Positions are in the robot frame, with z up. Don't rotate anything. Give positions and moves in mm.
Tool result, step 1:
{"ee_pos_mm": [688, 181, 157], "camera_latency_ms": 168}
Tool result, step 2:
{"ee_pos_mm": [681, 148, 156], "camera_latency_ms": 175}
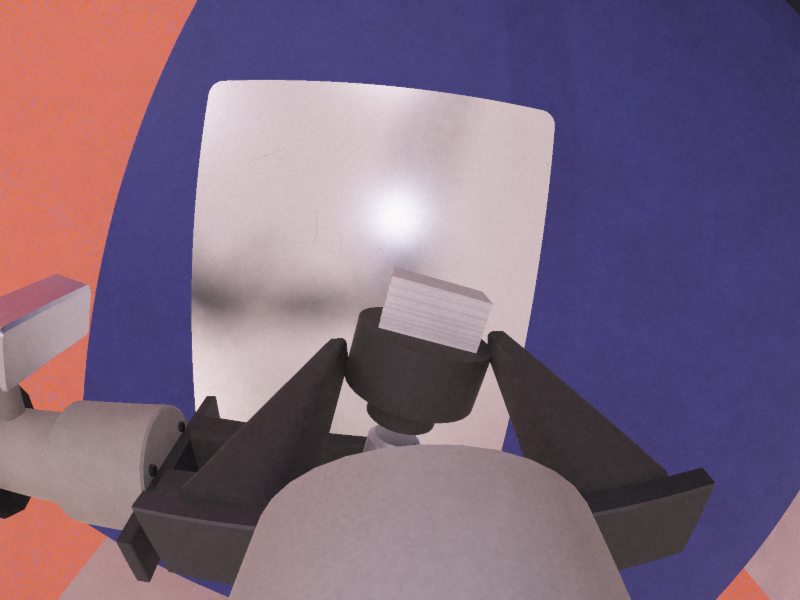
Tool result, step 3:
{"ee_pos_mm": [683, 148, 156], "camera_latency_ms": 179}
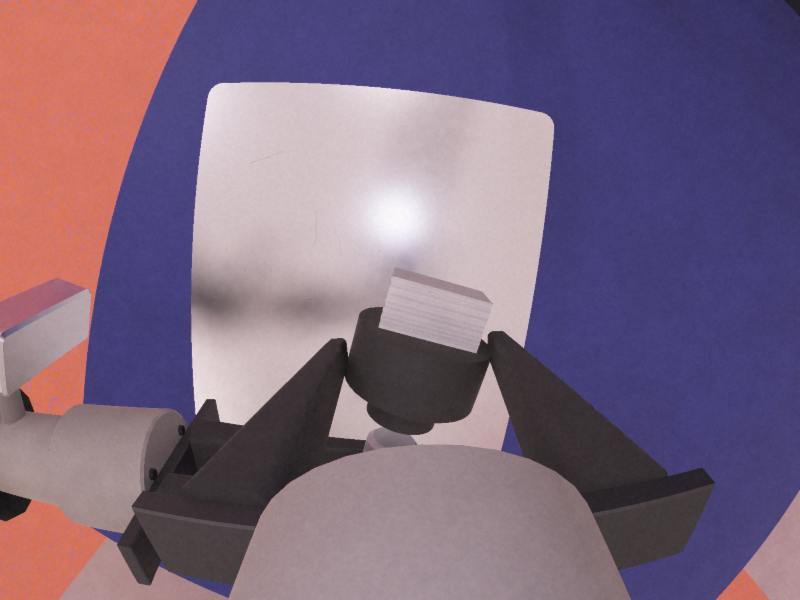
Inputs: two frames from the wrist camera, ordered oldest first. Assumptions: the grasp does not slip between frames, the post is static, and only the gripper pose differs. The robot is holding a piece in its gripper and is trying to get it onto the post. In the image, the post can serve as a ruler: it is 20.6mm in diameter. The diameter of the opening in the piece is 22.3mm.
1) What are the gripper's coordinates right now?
[683, 148, 156]
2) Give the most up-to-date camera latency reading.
179 ms
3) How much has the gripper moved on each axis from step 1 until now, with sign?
[-5, -33, -1]
